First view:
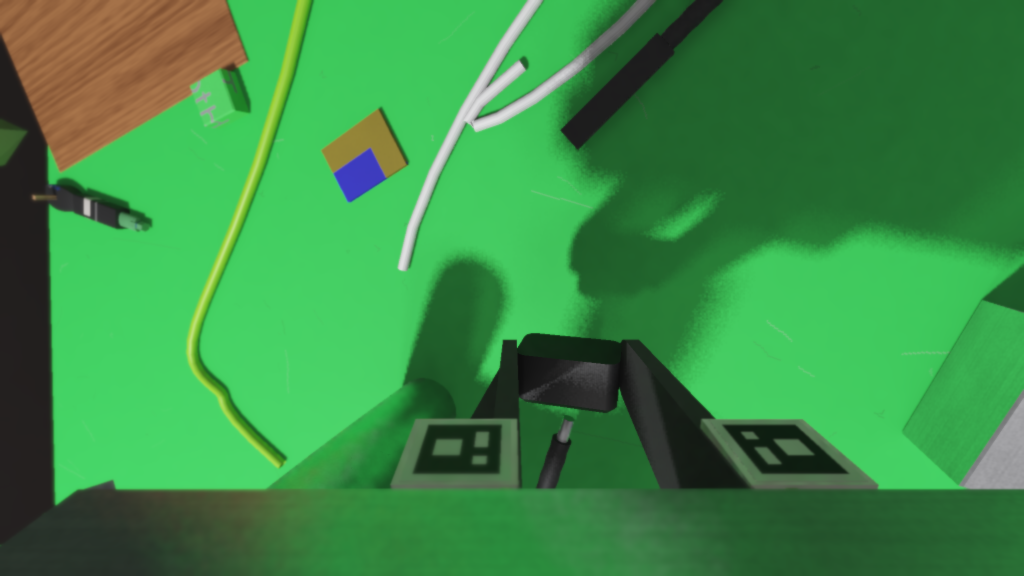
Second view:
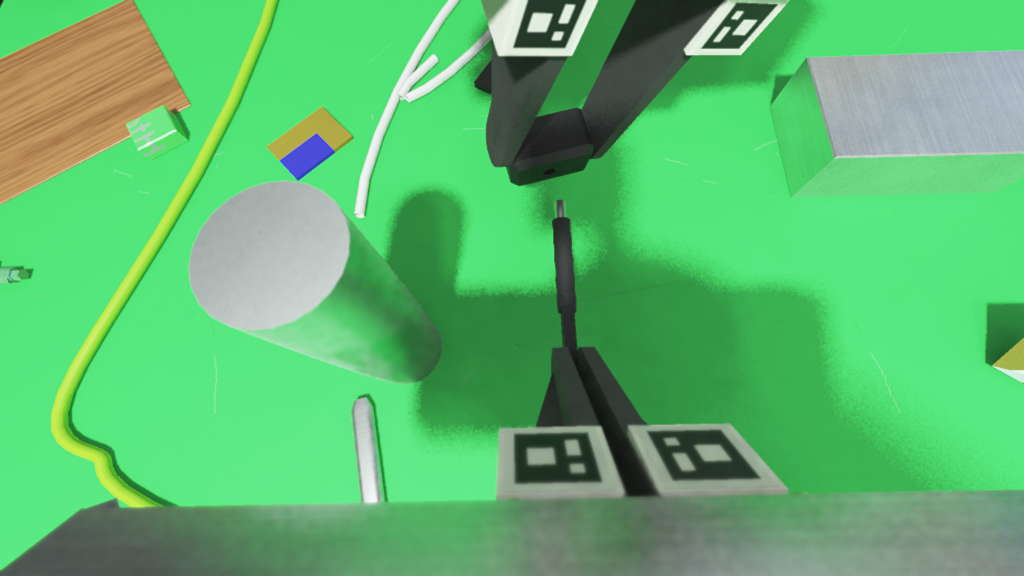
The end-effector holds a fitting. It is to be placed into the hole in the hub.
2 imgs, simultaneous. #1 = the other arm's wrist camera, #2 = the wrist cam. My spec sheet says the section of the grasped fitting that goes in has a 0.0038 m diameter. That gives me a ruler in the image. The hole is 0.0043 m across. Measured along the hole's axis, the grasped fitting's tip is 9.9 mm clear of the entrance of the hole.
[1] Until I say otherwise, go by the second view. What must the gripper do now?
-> Tilt the fitting's rear end 12° to the right and 12° away from the viewer, pivoting on its tip. Shift the fitting 4 mm toward the viewer. Then slide it straight in.
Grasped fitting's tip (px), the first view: [568, 418]
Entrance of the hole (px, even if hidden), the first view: [564, 395]
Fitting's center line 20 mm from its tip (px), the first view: [550, 473]
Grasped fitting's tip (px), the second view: [559, 202]
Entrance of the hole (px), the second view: [549, 172]
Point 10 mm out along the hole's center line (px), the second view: [558, 198]
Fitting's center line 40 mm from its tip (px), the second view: [567, 314]
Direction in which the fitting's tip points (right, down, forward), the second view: [-0.02, -0.93, 0.37]
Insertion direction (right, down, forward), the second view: [-0.26, -0.94, 0.22]
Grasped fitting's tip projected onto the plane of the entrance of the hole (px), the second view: [551, 176]
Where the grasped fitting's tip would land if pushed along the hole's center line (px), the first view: [569, 390]
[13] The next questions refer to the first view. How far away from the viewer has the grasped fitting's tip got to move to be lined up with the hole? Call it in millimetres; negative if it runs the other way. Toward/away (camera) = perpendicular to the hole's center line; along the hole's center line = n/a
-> -3
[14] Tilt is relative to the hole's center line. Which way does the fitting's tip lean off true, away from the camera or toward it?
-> Away
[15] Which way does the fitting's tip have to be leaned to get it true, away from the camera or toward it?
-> Toward
